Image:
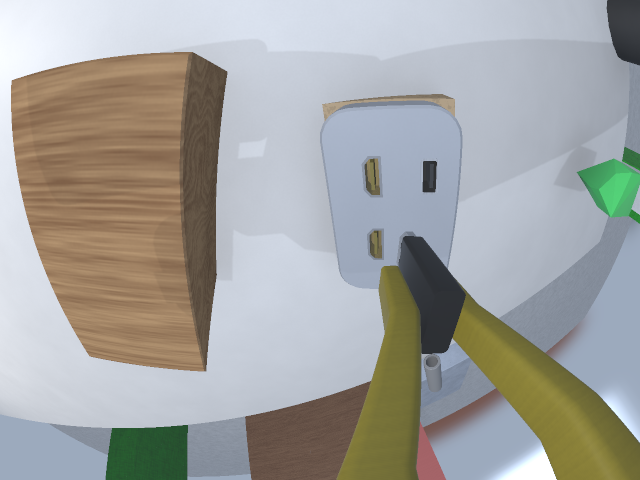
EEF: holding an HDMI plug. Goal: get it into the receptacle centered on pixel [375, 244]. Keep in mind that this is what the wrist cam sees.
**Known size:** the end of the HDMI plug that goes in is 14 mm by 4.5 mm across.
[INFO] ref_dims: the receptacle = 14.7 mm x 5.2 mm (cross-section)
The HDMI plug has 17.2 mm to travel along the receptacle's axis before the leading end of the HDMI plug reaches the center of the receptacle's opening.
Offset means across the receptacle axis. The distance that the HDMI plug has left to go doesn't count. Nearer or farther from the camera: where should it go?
farther
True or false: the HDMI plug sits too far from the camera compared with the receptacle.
False
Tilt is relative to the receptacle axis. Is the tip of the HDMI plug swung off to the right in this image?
No.
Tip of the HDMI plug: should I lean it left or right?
Right.
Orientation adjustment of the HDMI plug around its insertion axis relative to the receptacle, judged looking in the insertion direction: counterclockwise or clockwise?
counterclockwise
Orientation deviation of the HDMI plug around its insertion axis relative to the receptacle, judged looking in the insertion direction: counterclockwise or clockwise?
clockwise
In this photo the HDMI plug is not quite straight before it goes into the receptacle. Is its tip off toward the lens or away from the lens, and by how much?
Away from the lens, 15.5°
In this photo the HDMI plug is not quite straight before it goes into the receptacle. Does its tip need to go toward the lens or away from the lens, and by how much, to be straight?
Toward the lens, 15.5°
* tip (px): [404, 250]
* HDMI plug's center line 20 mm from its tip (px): [417, 276]
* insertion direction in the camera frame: [0.23, -0.57, 0.79]
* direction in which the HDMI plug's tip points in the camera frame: [0.09, -0.33, 0.94]
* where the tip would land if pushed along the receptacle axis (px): [402, 224]
